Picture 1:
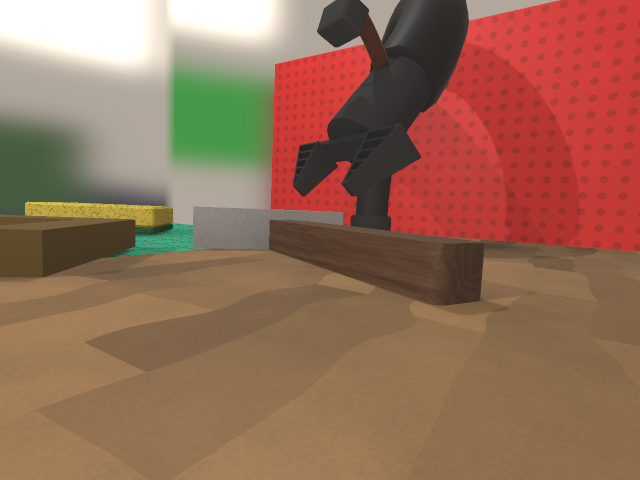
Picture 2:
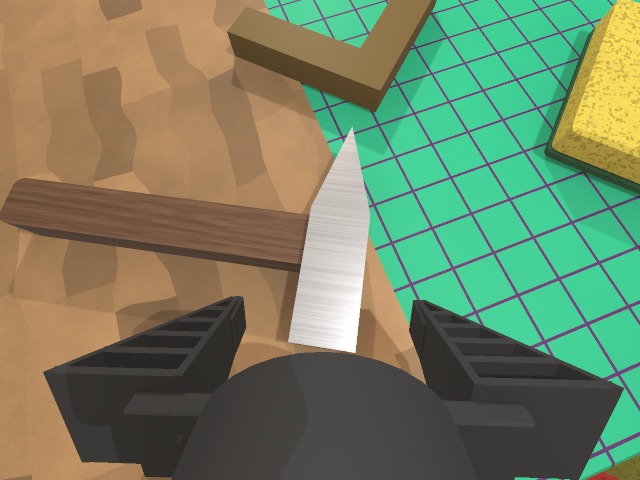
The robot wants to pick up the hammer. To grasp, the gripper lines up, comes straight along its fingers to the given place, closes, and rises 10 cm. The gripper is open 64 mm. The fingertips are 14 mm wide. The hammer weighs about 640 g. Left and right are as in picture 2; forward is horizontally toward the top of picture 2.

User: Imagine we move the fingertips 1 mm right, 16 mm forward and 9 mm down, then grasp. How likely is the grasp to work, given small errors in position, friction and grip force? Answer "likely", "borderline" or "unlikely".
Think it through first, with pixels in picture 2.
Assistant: Open fingertips: (255, 275) and (403, 278)
Their height above the table: 37 mm
Way in: clear.
Between the pads: nothing. They close 4 mm short of it.
Answer: unlikely

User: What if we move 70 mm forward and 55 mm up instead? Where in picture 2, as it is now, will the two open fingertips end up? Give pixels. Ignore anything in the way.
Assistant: (215, 49) and (438, 48)

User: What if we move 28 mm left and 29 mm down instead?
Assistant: (200, 317) and (334, 320)

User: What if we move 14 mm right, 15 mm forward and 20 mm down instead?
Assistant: (288, 282) and (427, 284)
